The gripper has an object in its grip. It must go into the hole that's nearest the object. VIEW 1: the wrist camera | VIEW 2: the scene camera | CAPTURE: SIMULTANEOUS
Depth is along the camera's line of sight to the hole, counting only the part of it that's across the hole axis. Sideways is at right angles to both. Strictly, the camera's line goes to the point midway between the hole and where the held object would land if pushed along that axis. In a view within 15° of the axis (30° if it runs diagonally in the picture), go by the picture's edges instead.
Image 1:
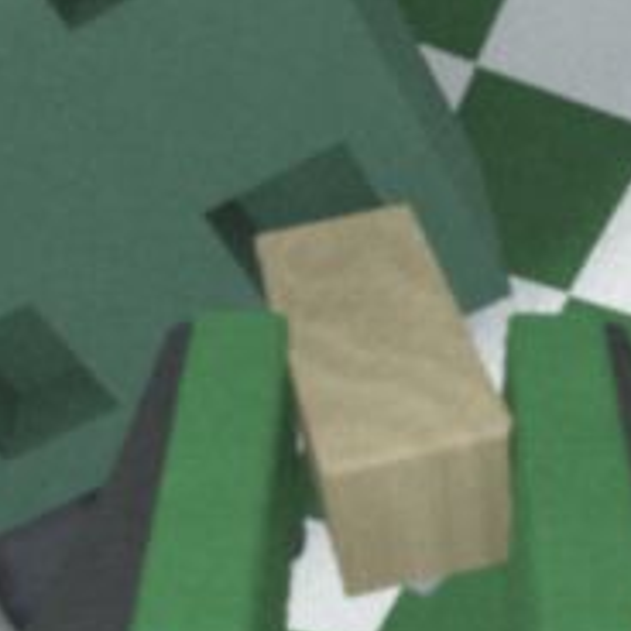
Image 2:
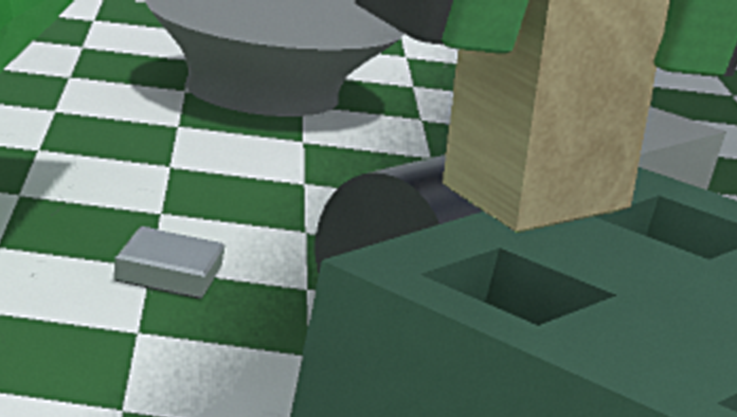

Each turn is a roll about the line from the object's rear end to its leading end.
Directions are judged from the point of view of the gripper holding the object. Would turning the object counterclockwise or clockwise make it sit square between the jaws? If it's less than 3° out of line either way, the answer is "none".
clockwise

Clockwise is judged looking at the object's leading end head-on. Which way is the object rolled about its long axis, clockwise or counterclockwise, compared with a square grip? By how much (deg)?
clockwise, 6.1°

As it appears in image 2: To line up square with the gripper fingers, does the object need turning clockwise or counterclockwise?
clockwise

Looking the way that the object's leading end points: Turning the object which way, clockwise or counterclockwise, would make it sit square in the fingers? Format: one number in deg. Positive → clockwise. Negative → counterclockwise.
6.1

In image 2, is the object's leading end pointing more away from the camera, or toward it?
away
